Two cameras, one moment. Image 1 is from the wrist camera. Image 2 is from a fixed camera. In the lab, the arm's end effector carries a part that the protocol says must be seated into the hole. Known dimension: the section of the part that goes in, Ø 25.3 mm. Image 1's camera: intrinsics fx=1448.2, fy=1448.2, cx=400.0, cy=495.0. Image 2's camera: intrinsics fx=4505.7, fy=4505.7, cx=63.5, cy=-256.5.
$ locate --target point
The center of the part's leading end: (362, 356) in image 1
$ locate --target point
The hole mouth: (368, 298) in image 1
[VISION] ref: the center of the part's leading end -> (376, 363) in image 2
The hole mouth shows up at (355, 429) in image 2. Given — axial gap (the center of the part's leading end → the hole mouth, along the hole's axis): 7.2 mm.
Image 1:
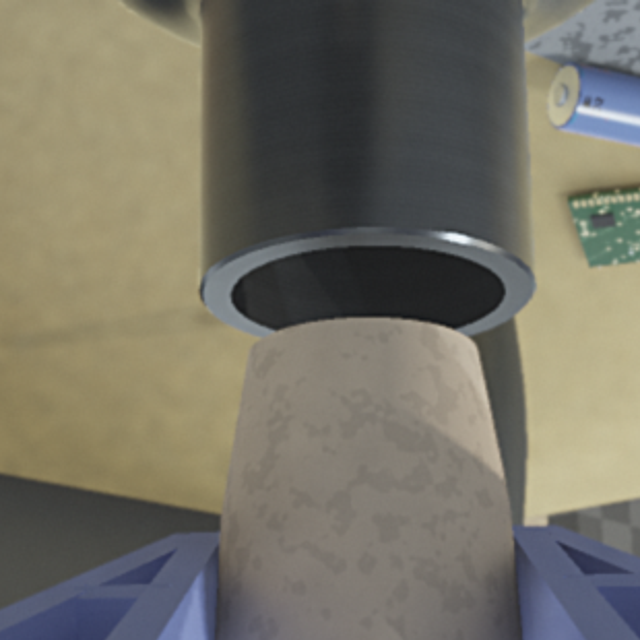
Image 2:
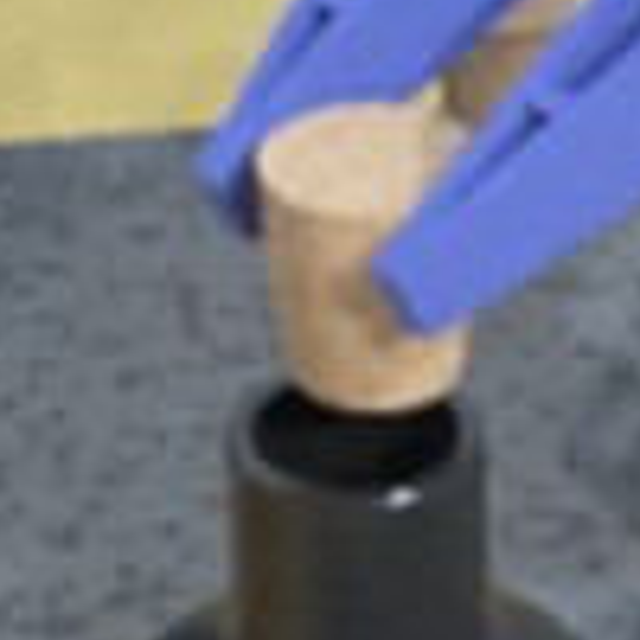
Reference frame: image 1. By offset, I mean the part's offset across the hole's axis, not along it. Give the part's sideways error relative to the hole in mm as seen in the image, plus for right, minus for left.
-1 mm
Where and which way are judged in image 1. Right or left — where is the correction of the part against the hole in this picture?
Right
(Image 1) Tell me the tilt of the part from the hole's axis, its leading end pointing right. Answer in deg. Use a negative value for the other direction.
0
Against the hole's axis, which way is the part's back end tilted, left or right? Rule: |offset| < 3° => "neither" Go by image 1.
neither
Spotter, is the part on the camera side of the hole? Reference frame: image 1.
Yes
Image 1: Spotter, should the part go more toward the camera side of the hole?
No
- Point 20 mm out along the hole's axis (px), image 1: (372, 505)
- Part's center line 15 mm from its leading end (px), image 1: (366, 519)
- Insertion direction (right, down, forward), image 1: [-0.03, -0.98, 0.22]
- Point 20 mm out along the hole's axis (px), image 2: (350, 287)
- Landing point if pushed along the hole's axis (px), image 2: (377, 413)
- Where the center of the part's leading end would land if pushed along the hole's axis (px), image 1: (361, 281)
